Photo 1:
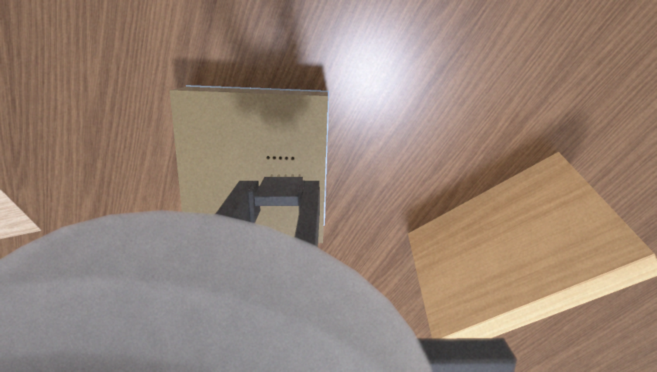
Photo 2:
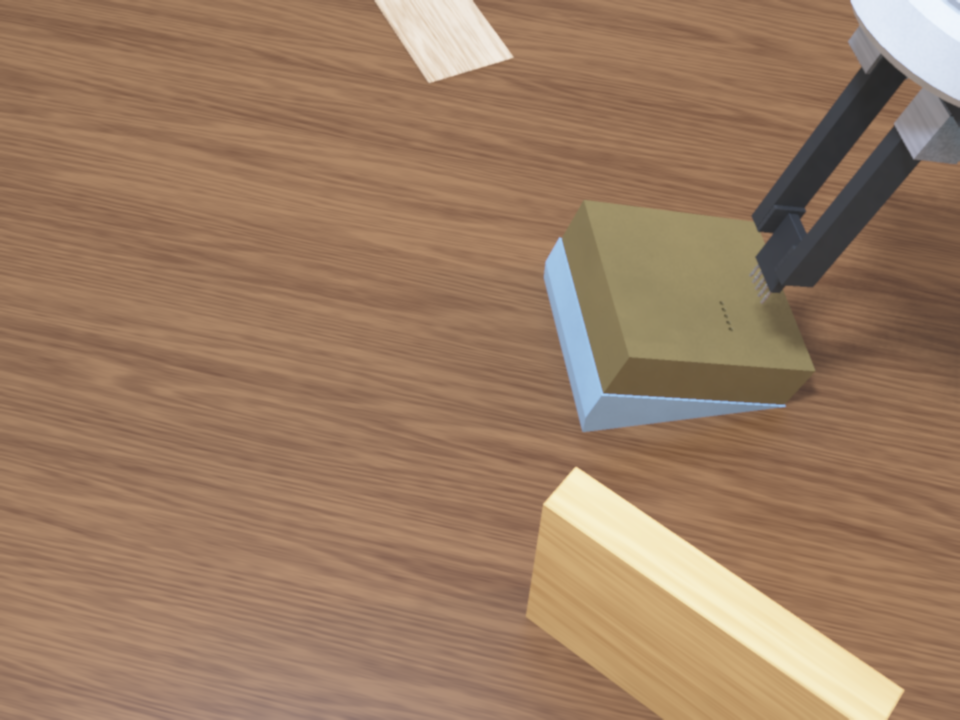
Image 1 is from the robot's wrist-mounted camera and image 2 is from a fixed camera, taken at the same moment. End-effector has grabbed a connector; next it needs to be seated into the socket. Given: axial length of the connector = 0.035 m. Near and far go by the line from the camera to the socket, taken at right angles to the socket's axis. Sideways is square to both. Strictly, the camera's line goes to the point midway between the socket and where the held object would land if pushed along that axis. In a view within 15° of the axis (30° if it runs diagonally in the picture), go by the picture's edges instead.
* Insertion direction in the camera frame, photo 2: [-0.33, 0.59, 0.74]
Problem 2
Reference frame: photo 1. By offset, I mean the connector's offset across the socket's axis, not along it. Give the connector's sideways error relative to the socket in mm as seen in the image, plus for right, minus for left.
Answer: +6.3 mm
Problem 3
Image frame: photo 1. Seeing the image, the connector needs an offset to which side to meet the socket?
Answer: The left
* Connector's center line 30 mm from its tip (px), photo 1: (278, 197)
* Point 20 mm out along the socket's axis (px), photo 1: (275, 168)
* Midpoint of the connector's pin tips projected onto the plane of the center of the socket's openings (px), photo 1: (290, 161)
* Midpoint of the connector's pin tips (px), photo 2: (756, 289)
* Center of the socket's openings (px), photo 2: (726, 316)
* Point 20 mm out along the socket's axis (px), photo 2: (749, 286)
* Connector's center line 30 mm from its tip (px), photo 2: (795, 240)
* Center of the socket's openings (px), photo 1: (280, 158)
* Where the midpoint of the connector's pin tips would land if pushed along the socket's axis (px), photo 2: (726, 326)
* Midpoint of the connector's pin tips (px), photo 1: (285, 175)
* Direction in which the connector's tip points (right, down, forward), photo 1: [-0.01, -0.32, 0.95]
